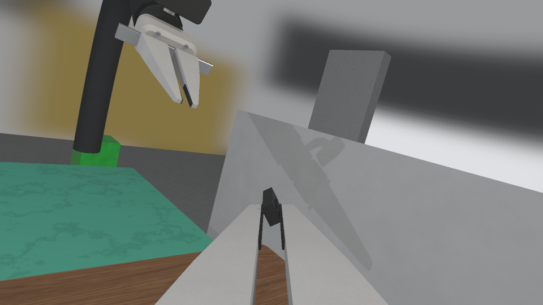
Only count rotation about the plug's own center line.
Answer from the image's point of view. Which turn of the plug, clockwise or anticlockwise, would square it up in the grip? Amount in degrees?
clockwise, 25°
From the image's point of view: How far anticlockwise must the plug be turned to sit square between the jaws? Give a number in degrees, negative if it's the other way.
-25
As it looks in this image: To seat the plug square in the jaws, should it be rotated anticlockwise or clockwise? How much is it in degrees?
clockwise, 25°
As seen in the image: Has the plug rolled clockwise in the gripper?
no
